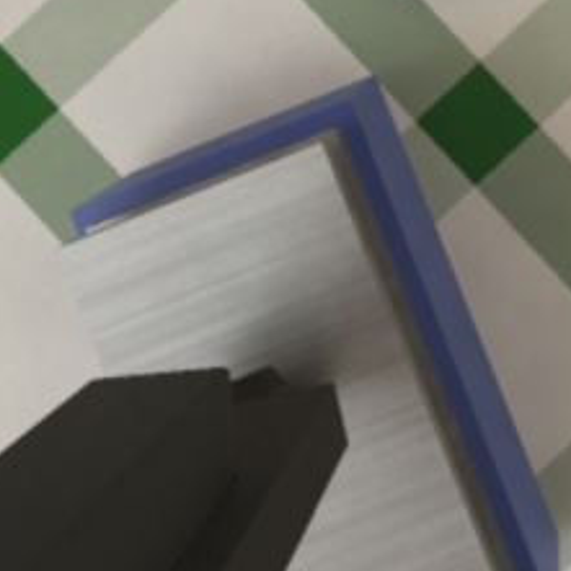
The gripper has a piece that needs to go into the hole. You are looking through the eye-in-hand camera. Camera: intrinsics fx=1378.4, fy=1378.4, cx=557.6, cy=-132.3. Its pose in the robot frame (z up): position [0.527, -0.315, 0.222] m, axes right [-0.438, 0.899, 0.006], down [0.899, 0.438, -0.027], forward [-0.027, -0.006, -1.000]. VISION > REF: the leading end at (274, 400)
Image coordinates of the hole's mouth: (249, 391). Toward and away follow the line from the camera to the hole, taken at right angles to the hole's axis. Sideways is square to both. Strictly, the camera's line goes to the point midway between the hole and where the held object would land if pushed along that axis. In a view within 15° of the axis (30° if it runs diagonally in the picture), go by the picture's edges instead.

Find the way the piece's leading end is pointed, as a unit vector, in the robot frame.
[-0.03, 0.04, -1.00]
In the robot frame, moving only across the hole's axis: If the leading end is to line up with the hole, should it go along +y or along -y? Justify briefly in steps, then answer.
Move right ≈ -3.1 mm, along [0.08, 1.00, 0.00]
Move to the far side ≈ 0.7 mm, along [1.00, -0.08, 0.00]
y: -3.1 × 1.0 + 0.7 × -0.08 = -3.2 mm
=> -y
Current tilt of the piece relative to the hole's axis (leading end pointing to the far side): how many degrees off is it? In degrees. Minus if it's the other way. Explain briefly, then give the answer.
If it were straight, the piece would be seen about 22° from end-on
It's seen about 24° from end-on
Its back end leans 24 - 22 = 2° to the far side, so its leading end points to the near side
=> -2
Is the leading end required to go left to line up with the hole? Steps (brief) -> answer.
Leading end at (274, 400), hole at (249, 391)
Gap along the axis ≈ 0.3 mm
Pushed straight in, it lands at (275, 399)
Its miss has a component of 26.8 px right
Scale that way ≈ 8.65 px/mm
Offset = 26.8 / 8.65 = 3.1 mm
=> Yes
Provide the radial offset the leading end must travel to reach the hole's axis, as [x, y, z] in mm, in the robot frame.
[0.5, -3.1, 0.0]
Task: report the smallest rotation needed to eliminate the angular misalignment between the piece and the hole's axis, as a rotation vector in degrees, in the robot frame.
[-2, -2, 0]
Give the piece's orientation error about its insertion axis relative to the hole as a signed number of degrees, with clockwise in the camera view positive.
8°
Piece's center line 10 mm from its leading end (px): (251, 434)
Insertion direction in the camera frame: [-0.01, 0.03, 1.00]
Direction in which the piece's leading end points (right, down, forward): [0.05, 0.02, 1.00]
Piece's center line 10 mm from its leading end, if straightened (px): (256, 433)
